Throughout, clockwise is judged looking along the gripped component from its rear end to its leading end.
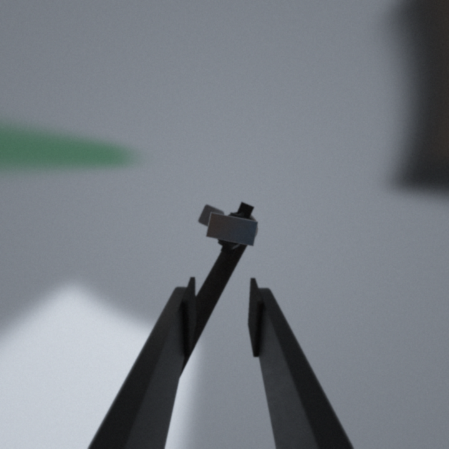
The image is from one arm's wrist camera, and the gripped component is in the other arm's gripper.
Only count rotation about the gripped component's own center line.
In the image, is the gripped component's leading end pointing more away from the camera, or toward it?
Toward
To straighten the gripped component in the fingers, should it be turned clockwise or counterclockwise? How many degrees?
12 degrees counterclockwise
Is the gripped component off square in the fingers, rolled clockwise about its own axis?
Yes
